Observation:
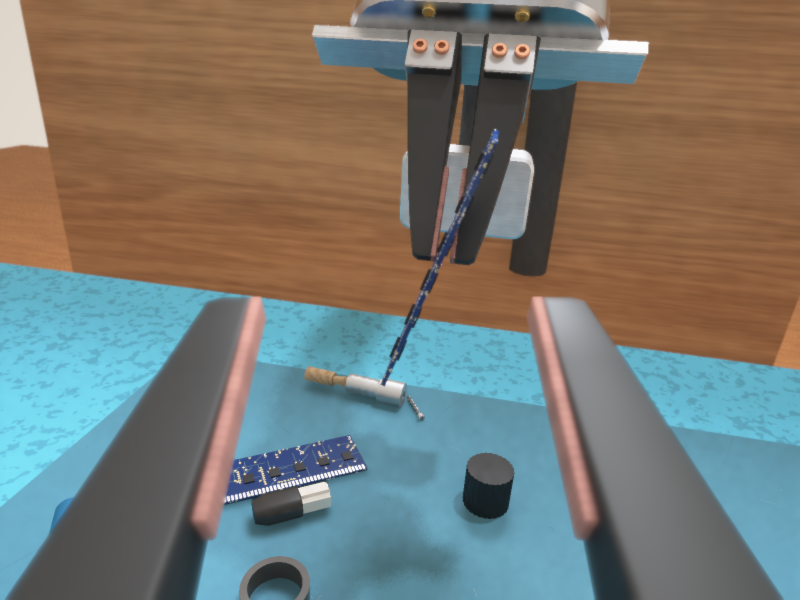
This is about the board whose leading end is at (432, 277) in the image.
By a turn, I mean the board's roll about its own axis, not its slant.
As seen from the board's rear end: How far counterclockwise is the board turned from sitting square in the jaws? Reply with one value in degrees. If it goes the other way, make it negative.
19

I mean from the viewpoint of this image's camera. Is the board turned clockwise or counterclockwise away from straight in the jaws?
clockwise

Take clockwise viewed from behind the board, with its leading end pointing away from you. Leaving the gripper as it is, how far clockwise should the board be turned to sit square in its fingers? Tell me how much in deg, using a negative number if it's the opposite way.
19

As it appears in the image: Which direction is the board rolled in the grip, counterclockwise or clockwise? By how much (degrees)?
clockwise, 19°
